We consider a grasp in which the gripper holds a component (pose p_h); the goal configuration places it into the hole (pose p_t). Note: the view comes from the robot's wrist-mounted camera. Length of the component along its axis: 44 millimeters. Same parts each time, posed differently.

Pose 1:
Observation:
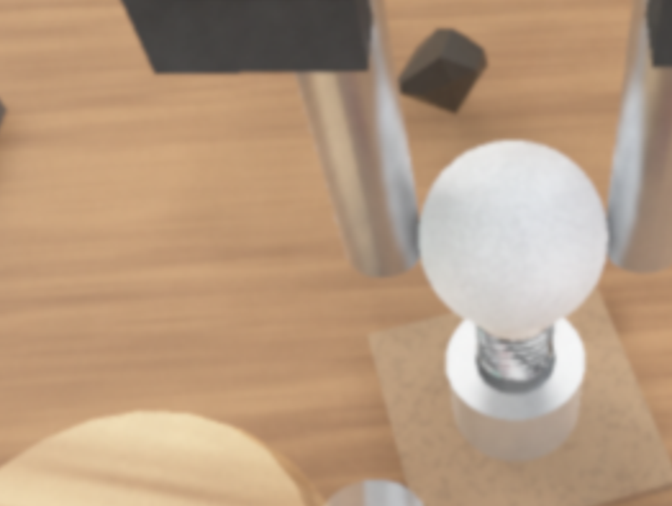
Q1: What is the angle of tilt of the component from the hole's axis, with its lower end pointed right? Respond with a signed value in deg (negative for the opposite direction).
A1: 0
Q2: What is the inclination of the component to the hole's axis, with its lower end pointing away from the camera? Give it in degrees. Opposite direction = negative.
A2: 0
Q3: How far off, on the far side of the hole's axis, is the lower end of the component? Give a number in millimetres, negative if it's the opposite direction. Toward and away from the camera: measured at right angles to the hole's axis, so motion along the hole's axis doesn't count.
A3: 0
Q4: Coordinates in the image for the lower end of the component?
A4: x=515, y=348
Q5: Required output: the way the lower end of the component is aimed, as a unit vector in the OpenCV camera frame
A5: [0.00, 0.49, 0.87]

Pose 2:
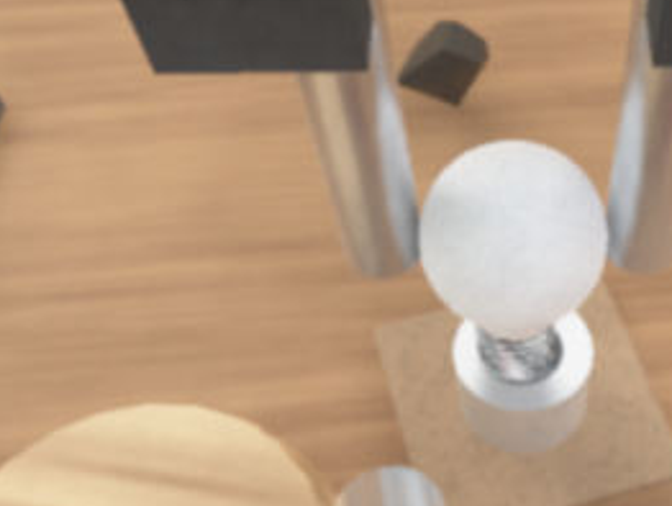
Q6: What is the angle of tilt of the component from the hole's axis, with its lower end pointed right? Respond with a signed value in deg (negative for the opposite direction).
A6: 0
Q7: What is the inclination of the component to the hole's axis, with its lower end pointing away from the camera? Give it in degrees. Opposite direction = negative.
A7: 0
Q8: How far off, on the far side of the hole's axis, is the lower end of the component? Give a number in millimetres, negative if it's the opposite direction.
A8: -1
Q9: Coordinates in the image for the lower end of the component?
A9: x=515, y=348
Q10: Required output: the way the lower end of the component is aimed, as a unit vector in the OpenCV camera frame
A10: [0.00, 0.49, 0.87]

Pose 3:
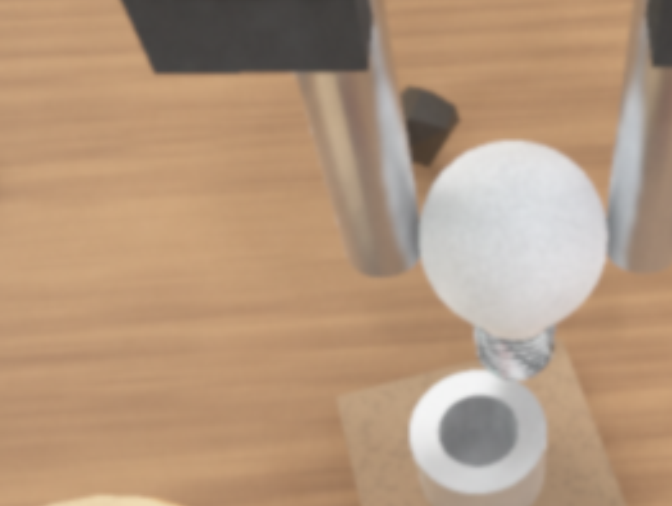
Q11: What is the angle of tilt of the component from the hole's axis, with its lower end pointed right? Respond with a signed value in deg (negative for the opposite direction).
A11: 0
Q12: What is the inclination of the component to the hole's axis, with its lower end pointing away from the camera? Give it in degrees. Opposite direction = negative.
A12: 0
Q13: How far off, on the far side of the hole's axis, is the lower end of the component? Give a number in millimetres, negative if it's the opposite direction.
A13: 10
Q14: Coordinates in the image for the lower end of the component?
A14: x=515, y=348
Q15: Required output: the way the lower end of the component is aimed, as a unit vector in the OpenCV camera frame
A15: [0.00, 0.49, 0.87]
